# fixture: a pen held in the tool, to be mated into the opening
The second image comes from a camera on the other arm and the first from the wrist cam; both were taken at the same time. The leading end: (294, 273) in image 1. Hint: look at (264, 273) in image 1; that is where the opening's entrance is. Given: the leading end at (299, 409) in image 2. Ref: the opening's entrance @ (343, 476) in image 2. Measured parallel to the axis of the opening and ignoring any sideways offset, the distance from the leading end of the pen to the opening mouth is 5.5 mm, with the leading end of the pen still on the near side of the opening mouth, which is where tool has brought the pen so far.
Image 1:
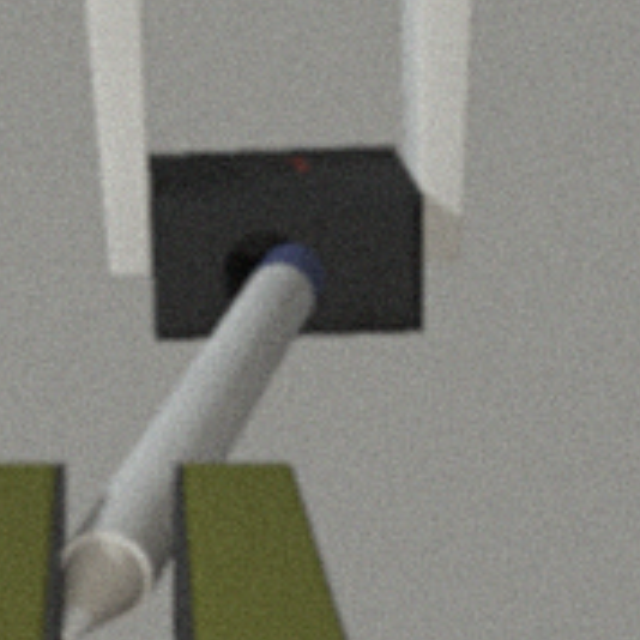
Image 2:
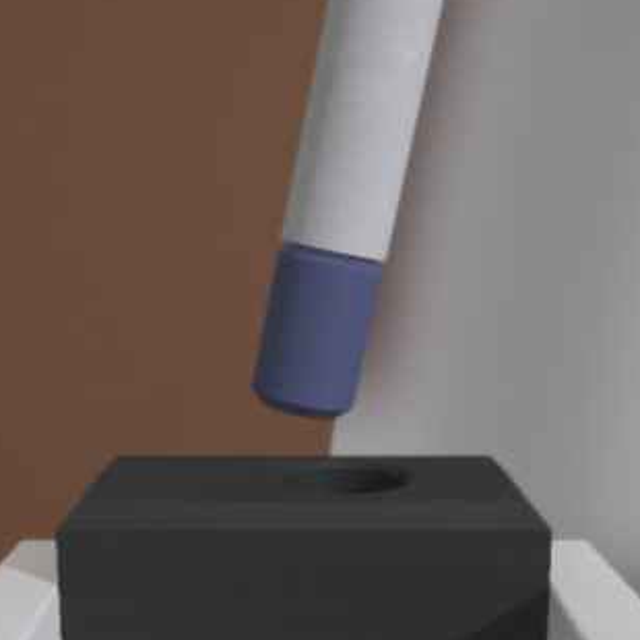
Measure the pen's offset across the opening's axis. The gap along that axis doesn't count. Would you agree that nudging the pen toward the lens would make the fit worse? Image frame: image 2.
Yes

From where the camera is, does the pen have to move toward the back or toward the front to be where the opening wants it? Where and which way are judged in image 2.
back

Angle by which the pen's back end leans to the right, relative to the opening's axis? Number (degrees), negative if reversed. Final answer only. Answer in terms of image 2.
12
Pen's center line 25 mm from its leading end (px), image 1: (264, 322)
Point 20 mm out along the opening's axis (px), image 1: (273, 310)
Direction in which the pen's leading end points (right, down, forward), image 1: [0.21, -0.23, 0.95]
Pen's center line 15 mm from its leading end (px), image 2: (340, 214)
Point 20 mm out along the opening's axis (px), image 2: (345, 217)
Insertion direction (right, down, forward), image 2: [0.00, 0.98, 0.19]
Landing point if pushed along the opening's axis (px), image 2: (299, 479)
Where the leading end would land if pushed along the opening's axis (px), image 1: (291, 264)

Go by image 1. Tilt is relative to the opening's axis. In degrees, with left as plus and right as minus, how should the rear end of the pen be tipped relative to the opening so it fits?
-12°
